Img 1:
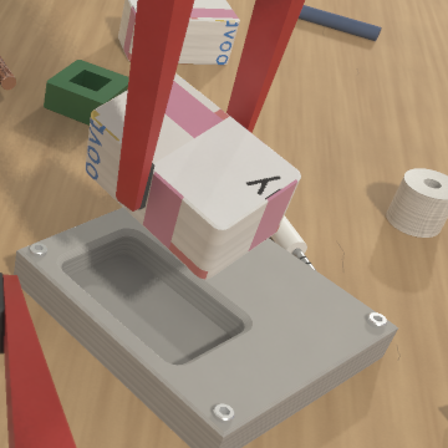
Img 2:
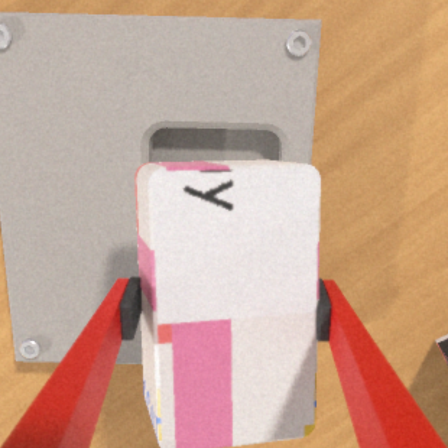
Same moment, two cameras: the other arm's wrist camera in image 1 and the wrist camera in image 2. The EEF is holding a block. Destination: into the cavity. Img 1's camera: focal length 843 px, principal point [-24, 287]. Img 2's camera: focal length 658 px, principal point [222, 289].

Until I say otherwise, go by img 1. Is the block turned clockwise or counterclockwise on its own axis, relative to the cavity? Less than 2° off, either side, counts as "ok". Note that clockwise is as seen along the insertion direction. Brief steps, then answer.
Across its leading end, its midline runs from [120, 146] to [242, 254]
Matched to the cavity, that would run from [121, 146] to [240, 255]
So it's rolled about 1° counterclockwise
Answer: ok
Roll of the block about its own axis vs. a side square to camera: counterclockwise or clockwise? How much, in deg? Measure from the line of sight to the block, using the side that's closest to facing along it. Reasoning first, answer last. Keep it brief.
Across its leading end, its midline runs from [120, 146] to [242, 254]
Square to the camera, that would run from [93, 179] to [267, 218]
So it's rolled about 36° clockwise
Answer: Clockwise, 36°
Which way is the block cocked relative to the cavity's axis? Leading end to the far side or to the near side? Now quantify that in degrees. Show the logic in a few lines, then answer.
If it were straight, the block would be seen about 57° from end-on
It's seen about 40° from end-on
Its back end leans 57 - 40 = 17° to the near side, so its leading end points to the far side
Answer: Far side, 17°
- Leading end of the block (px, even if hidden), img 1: [178, 198]
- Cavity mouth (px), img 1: [151, 290]
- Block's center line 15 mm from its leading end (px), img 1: [186, 166]
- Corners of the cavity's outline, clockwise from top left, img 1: [56, 260], [131, 228], [252, 322], [175, 365]
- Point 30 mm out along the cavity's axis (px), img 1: [170, 220]
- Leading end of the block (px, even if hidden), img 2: [211, 285]
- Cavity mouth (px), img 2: [213, 236]
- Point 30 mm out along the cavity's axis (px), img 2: [211, 274]
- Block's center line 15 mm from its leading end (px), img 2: [226, 301]
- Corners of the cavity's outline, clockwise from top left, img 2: [147, 128], [283, 131], [272, 331], [151, 328]
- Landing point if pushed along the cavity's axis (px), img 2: [214, 233]
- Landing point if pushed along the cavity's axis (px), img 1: [153, 292]
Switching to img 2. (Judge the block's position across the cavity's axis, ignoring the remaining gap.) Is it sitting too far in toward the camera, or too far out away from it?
Too far in toward the camera
